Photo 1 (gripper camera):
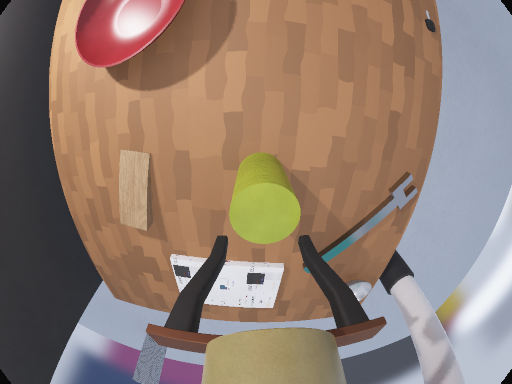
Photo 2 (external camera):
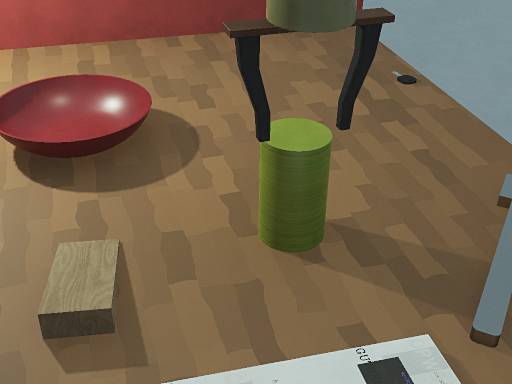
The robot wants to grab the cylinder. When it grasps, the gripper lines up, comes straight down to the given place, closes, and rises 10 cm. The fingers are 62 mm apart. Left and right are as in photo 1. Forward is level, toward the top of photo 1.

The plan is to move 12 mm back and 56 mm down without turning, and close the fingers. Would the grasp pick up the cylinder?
No.

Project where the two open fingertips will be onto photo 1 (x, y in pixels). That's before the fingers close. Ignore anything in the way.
[234, 217] and [288, 217]

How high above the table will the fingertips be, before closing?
59 mm
